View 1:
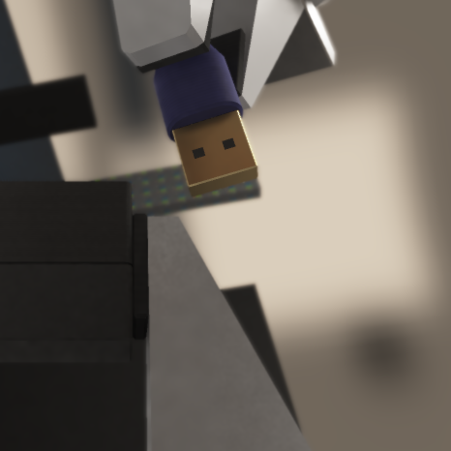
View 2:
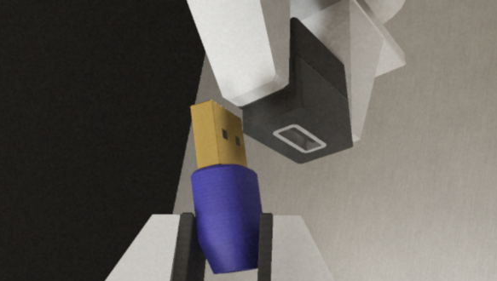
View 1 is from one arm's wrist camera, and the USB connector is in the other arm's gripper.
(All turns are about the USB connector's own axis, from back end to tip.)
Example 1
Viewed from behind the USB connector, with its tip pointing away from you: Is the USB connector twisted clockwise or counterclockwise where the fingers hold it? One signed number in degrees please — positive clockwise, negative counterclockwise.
-19

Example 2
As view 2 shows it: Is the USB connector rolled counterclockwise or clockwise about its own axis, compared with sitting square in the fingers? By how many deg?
19° counterclockwise

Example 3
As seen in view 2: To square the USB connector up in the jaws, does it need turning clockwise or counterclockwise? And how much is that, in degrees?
19° clockwise
